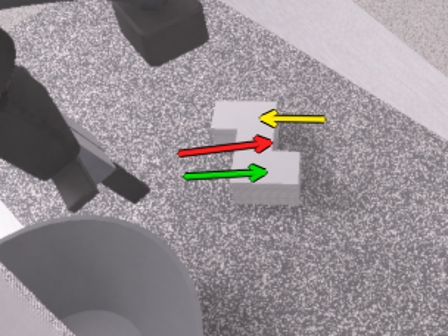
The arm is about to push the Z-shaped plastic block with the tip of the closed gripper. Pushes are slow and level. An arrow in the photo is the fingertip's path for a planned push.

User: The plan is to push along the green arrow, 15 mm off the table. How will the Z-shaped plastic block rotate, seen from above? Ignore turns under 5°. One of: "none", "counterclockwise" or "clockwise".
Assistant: counterclockwise
